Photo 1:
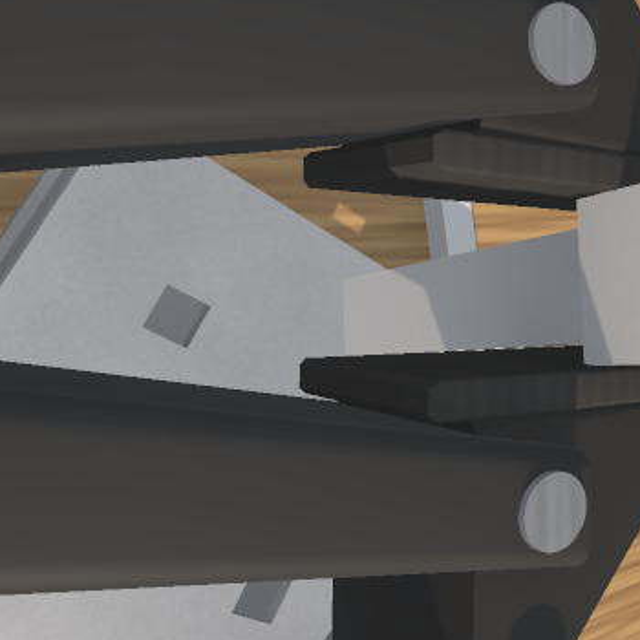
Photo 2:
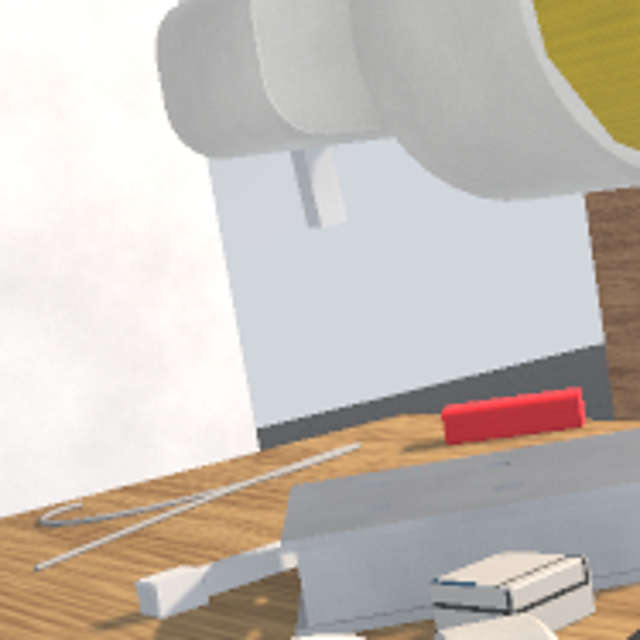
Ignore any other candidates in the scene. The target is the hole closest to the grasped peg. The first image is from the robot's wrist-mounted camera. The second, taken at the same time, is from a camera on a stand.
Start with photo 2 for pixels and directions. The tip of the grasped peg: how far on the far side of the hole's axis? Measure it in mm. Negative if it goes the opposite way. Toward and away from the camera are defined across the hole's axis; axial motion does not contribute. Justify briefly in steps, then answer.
Photo 2: tip at (327, 224), hole at (376, 508)
Photo 1: tip at (380, 317), hole at (177, 316)
Let g be the gap along the axis, d the offset away from photo 2's camera, and s the offset to the right in photo 2
s ≈ -0.2 mm
In photo 2 it looks 79.3 mm out along the axis: 0.98 g + 0.19 d = 79.3
In photo 1 it looks 19.1 mm out along the axis: 0.31 g + 0.9 d - 0.31 s = 19.1
Solving: g = 82.3 mm, d = -7.2 mm
Answer: -7.2

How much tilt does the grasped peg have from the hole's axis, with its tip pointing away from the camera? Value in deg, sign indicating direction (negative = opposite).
6

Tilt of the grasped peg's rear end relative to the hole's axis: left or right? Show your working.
Tip at (327, 224)
20 mm back along its center line: (310, 152)
If it were straight, that would be at (315, 151)
The difference has a component of 4.7 px left
At about 3.69 px/mm, that's 4.7 / 3.69 = 1.3 mm
Its rear end leans asin(1.3 / 20) = 4° that way, so its tip points right
Answer: left

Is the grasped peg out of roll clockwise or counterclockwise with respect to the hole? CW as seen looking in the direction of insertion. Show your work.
Across its tip, its midline runs from (315, 228) to (340, 221)
Matched to the hole, that would run from (313, 227) to (342, 221)
So it's rolled about 28° counterclockwise
Answer: counterclockwise
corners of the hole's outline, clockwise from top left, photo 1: (167, 284), (211, 306), (187, 348), (141, 327)
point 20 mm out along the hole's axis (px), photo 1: (220, 321)
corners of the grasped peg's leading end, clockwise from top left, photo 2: (308, 228), (333, 221), (347, 221), (321, 228)
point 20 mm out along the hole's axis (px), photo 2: (365, 440)
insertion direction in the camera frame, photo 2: [0.15, 0.97, 0.18]
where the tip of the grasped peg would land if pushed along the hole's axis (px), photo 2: (376, 513)
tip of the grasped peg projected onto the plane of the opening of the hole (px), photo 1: (138, 296)

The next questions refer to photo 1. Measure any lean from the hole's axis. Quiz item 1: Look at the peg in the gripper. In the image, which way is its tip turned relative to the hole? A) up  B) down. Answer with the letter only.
B
